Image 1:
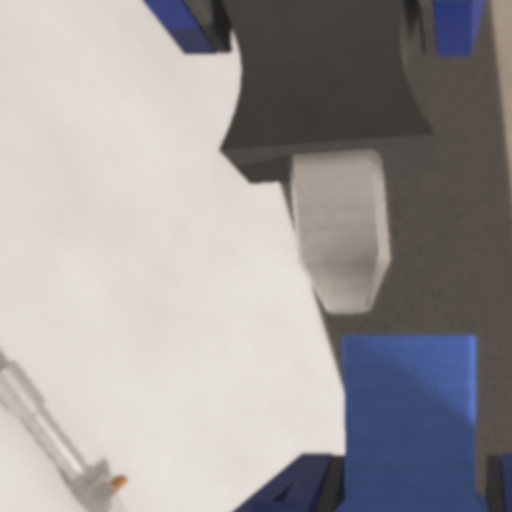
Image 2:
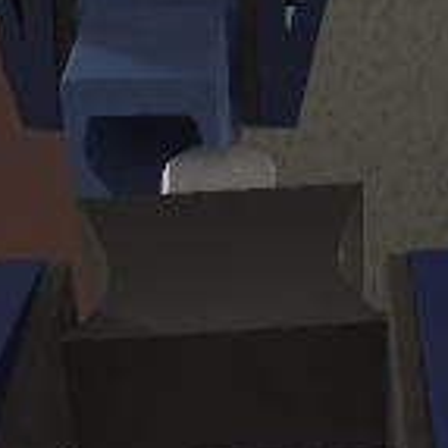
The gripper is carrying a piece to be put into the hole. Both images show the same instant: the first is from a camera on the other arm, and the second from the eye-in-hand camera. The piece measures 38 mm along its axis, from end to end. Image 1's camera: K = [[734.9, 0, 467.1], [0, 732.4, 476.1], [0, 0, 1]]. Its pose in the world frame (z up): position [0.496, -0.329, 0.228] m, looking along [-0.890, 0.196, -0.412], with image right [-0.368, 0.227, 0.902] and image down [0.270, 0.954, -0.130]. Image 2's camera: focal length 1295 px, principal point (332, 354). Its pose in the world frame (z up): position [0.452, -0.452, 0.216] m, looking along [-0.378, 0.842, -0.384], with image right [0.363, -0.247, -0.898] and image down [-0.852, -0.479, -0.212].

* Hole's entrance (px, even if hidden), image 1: (413, 341)
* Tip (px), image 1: (349, 310)
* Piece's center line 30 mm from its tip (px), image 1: (326, 53)
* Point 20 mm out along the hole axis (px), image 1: (412, 174)
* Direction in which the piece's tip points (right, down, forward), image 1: [0.08, 0.99, 0.09]
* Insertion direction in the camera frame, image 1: [0.00, 1.00, 0.09]
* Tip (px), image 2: (219, 158)
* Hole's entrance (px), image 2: (143, 149)
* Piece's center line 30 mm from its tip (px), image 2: (229, 336)
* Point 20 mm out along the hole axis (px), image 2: (121, 254)
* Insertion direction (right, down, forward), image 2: [-0.02, -0.59, 0.81]
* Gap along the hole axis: 0.0037 m
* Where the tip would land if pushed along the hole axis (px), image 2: (220, 140)
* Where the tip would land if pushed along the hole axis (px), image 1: (349, 341)

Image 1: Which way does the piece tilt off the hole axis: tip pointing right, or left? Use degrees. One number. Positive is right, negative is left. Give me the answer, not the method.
4

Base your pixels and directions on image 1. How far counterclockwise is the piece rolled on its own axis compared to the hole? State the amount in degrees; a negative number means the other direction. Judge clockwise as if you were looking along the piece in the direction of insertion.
1

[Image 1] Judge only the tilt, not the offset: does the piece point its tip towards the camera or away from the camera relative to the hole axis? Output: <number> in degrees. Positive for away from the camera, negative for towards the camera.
-1

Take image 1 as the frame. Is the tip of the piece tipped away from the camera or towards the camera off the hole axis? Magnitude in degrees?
Towards, 1°

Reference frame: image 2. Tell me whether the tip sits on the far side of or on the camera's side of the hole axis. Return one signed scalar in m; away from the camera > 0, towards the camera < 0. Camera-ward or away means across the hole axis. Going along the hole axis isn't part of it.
-0.0025

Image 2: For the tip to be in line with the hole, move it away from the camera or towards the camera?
Away
